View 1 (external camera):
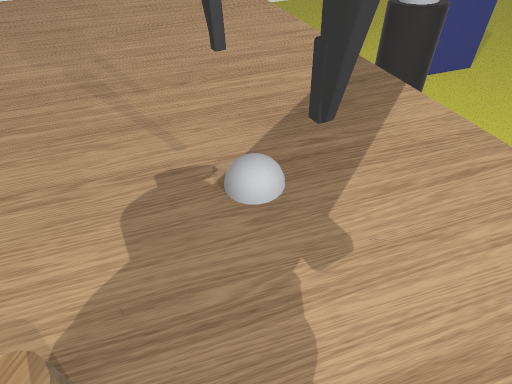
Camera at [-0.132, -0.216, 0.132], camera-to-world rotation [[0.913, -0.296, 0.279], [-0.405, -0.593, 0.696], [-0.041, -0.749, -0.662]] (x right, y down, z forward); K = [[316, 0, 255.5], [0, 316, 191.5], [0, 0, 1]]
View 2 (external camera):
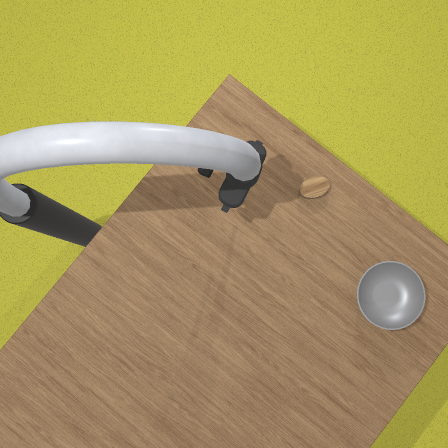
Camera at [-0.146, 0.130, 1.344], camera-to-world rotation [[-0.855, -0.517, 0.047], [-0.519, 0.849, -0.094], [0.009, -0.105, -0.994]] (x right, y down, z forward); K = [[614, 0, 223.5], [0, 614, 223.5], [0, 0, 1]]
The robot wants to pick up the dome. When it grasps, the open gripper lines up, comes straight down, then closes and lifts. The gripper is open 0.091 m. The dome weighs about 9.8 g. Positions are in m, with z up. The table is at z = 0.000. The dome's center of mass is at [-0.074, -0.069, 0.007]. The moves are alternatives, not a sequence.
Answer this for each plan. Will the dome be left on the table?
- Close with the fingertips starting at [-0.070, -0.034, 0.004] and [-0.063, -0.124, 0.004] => No.
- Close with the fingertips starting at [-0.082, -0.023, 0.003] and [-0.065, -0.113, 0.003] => No.
